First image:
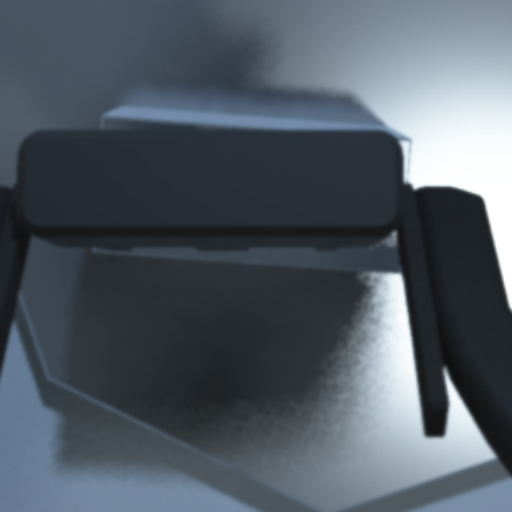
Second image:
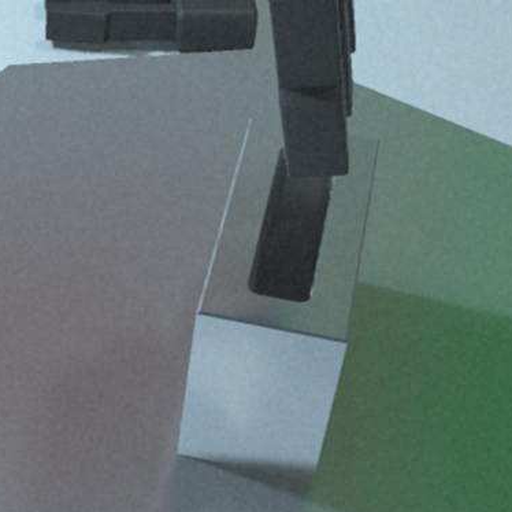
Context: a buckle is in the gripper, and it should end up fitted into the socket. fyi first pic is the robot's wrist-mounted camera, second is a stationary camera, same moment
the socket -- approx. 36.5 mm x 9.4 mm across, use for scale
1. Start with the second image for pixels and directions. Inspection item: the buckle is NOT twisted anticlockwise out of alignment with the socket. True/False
False
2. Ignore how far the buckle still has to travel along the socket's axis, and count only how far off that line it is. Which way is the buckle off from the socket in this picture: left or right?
right
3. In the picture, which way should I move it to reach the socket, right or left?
left
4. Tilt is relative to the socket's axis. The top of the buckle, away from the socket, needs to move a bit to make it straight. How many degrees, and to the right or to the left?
13° to the right
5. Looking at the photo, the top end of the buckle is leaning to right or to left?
left
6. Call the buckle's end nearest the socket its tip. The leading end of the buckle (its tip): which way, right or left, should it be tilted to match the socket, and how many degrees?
Left, 13°
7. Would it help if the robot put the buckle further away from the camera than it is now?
Yes
